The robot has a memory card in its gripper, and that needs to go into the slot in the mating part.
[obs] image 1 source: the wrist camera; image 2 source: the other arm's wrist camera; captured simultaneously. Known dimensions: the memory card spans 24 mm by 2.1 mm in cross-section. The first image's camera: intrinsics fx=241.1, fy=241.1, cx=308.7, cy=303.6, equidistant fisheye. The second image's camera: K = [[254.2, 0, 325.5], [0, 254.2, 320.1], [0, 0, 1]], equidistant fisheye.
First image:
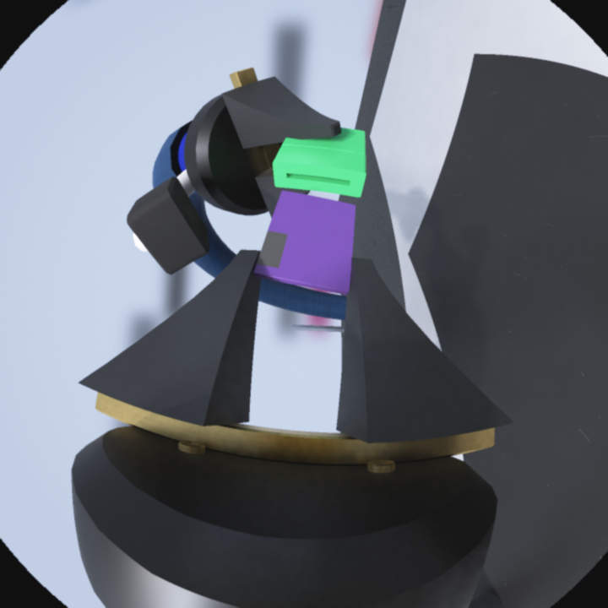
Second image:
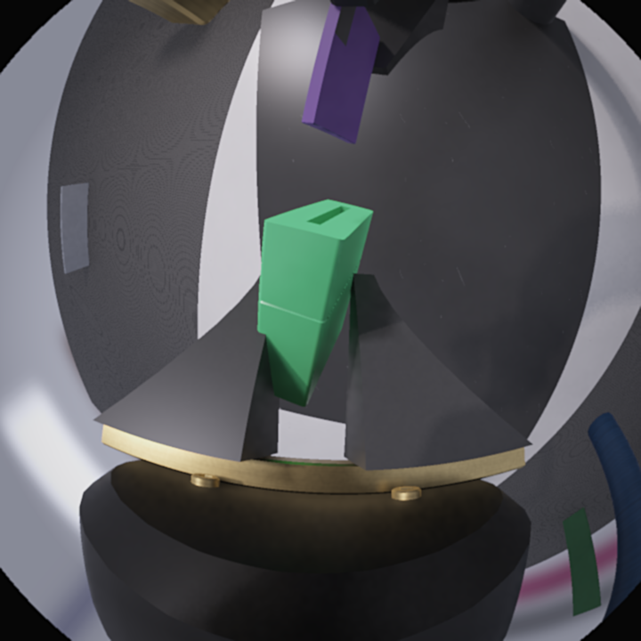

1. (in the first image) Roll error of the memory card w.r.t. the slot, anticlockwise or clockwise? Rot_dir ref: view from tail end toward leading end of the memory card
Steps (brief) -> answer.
Across its leading end, its midline runs from [282, 192] to [354, 207]
Matched to the slot, that would run from [282, 195] to [355, 204]
So it's rolled about 5° clockwise
=> Clockwise
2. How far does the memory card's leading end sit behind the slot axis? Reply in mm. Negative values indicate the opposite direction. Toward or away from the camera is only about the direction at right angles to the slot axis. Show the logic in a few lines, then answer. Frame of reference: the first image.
The first image: leading end at [318, 198], slot at [318, 178]
The second image: leading end at [333, 135], slot at [333, 213]
Let g be the gap along the axis, d the offset away from the first image's camera, and s the offset to the right in the first image
s ≈ 1.7 mm
In the first image it looks 6.5 mm out along the axis: 0.6 g + 0.8 d - 0.01 s = 6.5
In the second image it looks 16.3 mm out along the axis: 0.98 g - 0.06 d + 0.17 s = 16.3
Solving: g = 16.1 mm, d = -3.9 mm
=> -3.9
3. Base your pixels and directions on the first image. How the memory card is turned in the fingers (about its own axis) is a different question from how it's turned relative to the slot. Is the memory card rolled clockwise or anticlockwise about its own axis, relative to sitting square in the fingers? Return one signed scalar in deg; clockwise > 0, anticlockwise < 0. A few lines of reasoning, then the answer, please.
Across its leading end, its midline runs from [282, 192] to [354, 207]
Square in the fingers, that would run from [282, 194] to [355, 204]
So it's rolled about 5° clockwise
=> 5
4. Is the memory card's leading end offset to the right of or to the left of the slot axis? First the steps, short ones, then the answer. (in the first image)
Leading end at [318, 198], slot at [318, 178]
Gap along the axis ≈ 16.1 mm
Pushed straight in, it lands at [324, 171]
Its miss has a component of 4.5 px to the right
Scale that way ≈ 2.7 px/mm
Offset = 4.5 / 2.7 = 1.7 mm
=> Right
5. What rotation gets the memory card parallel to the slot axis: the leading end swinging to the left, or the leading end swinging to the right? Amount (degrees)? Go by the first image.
0°
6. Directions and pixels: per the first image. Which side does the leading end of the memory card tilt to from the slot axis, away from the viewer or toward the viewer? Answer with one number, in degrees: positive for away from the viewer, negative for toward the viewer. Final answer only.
0
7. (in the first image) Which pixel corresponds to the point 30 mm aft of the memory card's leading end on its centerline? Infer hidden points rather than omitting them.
[302, 277]
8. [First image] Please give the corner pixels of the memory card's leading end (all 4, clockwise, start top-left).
[282, 190], [355, 204], [353, 209], [281, 194]
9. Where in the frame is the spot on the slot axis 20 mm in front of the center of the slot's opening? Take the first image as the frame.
[309, 214]
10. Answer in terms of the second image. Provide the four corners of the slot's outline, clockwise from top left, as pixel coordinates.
[305, 221], [341, 205], [351, 208], [320, 224]
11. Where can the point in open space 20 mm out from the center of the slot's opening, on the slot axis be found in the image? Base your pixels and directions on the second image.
[353, 117]
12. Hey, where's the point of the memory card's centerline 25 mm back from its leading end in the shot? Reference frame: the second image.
[357, 34]
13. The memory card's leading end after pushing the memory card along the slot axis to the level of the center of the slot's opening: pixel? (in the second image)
[319, 208]
